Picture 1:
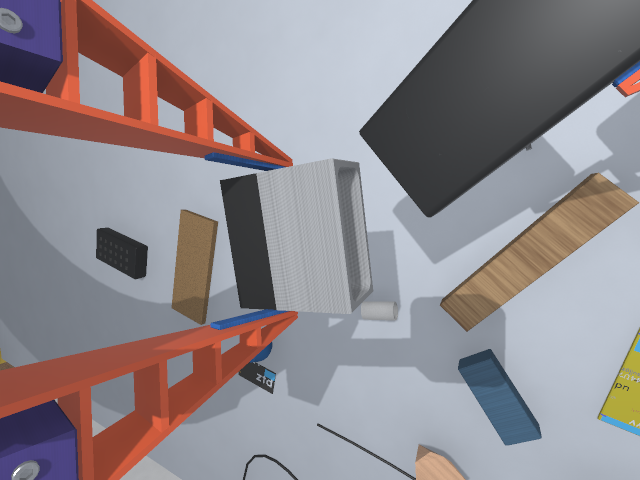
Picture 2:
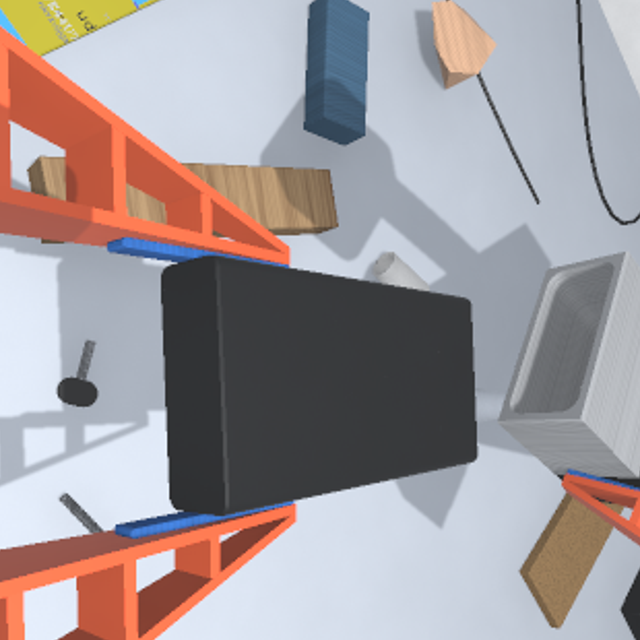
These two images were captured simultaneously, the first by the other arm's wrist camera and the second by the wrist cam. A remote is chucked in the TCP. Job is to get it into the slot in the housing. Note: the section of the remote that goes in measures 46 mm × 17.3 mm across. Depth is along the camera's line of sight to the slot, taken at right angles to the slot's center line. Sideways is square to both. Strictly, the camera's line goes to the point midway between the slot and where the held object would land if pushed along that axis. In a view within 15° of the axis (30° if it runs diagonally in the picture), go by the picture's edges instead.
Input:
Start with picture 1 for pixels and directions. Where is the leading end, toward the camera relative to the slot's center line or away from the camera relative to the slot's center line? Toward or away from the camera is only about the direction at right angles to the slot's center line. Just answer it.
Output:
Away
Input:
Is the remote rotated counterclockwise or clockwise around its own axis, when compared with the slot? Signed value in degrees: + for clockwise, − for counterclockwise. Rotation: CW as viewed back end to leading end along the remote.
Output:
-1
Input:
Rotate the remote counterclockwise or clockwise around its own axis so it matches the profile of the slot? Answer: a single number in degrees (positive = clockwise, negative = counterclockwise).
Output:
1
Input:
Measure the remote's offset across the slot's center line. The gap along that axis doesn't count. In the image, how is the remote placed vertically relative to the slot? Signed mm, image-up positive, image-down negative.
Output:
+21.9 mm
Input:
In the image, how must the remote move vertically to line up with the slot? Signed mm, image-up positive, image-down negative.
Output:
-21.9 mm
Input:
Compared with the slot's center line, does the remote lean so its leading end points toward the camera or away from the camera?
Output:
Away
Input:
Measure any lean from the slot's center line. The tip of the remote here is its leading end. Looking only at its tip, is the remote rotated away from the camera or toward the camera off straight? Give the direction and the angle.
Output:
Away from the camera, 12°
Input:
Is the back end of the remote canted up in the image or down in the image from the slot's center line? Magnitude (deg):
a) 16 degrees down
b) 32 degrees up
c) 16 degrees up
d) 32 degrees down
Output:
b
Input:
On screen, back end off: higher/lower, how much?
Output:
Higher, 32°
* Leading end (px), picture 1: (399, 172)
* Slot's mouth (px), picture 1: (355, 233)
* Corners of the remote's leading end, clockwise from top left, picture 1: (357, 132), (375, 132), (439, 211), (427, 218)
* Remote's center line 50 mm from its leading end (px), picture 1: (511, 67)
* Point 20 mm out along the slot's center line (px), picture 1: (408, 229)
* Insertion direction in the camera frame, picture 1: [-0.88, 0.06, 0.47]
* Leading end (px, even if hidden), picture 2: (448, 381)
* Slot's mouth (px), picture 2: (562, 336)
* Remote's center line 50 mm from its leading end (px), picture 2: (332, 383)
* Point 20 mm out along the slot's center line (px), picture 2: (524, 293)
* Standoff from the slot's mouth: 13.4 mm
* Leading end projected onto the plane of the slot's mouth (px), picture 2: (475, 405)
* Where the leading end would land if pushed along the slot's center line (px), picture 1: (368, 177)
